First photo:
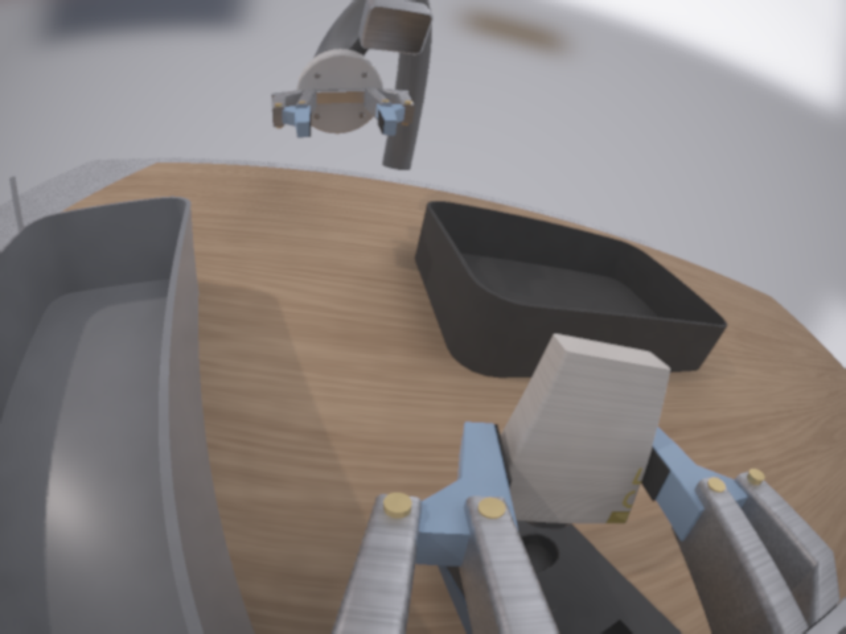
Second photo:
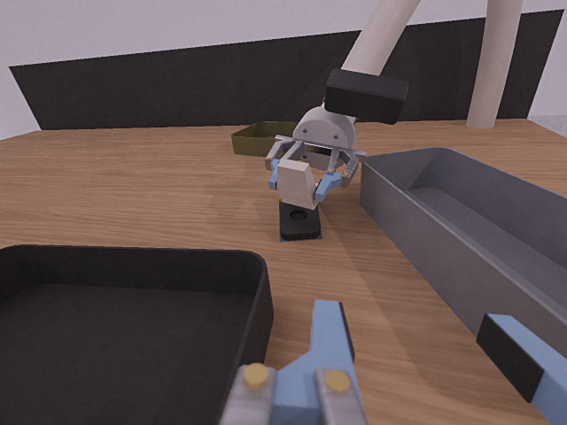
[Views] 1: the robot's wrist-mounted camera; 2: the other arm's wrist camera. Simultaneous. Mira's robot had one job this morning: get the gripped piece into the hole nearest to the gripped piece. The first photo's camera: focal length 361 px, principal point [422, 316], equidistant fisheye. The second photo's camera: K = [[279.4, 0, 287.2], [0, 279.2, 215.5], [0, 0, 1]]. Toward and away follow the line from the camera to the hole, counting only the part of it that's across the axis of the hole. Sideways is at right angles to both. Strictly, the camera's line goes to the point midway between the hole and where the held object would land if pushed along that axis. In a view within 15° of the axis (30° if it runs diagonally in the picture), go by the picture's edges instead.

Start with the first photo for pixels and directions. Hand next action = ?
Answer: Tilt the gripped piece's rear end 3° left and 2° toward the camera, pivoting on its tip. Turn it 28° counterclockwise, as seen from its rear end. Move the gripped piece 1 mm right. Then slide it straight in.
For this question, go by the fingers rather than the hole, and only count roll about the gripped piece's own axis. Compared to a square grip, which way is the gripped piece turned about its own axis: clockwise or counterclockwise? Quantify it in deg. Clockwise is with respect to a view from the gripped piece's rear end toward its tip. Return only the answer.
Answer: clockwise, 4°
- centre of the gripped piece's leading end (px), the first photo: [546, 513]
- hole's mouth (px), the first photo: [531, 552]
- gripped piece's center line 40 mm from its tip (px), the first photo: [602, 385]
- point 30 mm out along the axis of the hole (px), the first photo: [562, 482]
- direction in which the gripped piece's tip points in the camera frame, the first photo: [-0.16, 0.95, 0.28]
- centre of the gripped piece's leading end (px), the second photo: [298, 203]
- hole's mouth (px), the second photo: [298, 214]
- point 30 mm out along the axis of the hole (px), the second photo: [297, 194]
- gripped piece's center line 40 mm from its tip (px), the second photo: [294, 171]
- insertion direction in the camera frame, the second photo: [0.07, 0.66, 0.75]
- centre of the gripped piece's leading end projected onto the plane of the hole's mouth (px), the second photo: [299, 215]
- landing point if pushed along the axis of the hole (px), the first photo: [528, 552]
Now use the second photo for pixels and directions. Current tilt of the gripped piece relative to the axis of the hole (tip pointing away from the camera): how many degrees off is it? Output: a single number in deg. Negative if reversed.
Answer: -1
